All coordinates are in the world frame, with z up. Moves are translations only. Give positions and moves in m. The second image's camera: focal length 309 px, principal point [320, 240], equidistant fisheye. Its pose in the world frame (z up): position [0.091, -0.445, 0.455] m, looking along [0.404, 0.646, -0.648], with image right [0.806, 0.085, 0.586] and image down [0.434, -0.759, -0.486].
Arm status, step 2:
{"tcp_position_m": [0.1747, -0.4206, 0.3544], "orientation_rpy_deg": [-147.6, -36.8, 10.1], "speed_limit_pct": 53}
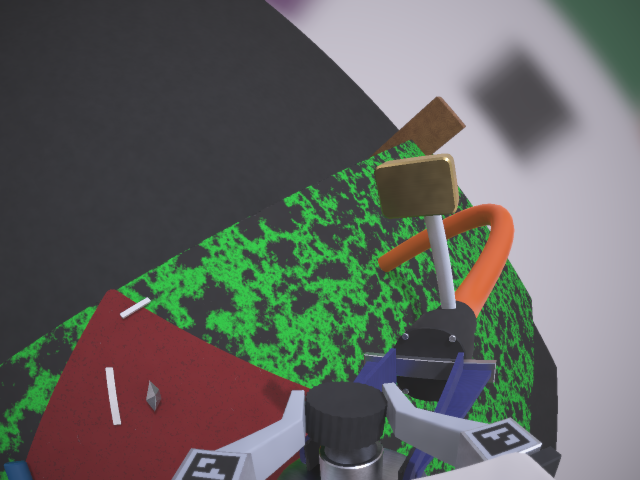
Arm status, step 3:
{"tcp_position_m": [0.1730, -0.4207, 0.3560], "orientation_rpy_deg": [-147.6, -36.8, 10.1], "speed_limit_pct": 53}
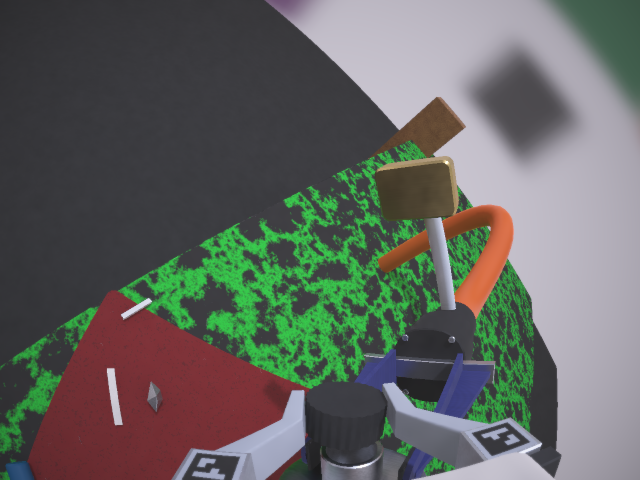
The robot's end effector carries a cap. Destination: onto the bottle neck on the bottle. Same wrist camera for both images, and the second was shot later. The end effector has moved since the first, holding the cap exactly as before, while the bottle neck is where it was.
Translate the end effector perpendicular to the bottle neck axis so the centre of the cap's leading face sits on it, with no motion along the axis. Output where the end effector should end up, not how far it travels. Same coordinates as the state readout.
[0.1735, -0.4227, 0.3601]
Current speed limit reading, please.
53%
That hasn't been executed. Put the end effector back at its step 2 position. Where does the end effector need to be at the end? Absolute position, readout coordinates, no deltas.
[0.1747, -0.4206, 0.3544]
